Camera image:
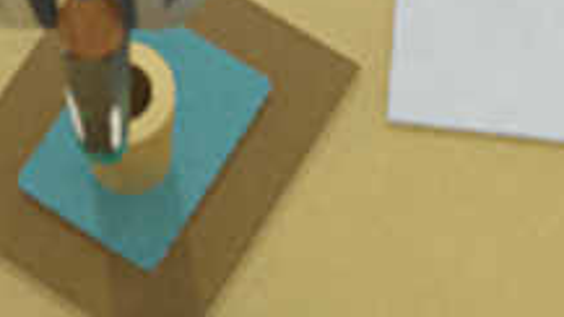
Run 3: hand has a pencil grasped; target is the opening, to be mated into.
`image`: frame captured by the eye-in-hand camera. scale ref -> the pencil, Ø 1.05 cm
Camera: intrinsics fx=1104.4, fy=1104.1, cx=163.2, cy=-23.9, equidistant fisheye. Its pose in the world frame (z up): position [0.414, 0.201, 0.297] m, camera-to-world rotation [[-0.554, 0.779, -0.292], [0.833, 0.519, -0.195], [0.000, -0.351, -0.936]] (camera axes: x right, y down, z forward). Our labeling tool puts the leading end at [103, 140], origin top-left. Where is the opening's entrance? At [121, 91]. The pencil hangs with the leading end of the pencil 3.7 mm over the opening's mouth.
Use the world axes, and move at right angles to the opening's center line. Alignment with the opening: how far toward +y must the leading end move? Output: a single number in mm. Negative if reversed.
-3.5
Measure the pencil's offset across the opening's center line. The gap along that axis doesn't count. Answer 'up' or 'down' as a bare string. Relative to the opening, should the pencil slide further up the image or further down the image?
up
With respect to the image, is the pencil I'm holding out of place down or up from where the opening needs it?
down
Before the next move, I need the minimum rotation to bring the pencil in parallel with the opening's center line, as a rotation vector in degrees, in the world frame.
[3, -1, 0]
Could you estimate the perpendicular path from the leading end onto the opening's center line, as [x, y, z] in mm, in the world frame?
[-11.3, -3.5, 0.0]
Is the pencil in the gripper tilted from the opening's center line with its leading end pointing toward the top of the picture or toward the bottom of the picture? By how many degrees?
Up, 2.3 degrees
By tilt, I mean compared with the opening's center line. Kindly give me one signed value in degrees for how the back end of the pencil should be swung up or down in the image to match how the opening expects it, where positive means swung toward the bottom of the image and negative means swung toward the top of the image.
-2.3°
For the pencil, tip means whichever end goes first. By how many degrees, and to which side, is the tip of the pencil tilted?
1.9° to the left
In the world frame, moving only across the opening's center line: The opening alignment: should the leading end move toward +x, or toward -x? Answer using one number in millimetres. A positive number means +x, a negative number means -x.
-11.3
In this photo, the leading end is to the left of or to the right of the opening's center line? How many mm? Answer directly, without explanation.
Left, 3.3 mm
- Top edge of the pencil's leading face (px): [103, 120]
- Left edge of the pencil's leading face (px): [82, 140]
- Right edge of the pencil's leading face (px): [124, 140]
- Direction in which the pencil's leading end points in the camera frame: [-0.03, 0.31, 0.95]
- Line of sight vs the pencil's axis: 9.8 degrees
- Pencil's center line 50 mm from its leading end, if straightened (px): [87, 75]
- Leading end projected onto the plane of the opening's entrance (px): [104, 144]
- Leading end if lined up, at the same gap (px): [120, 87]
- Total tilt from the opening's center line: 3.0 degrees
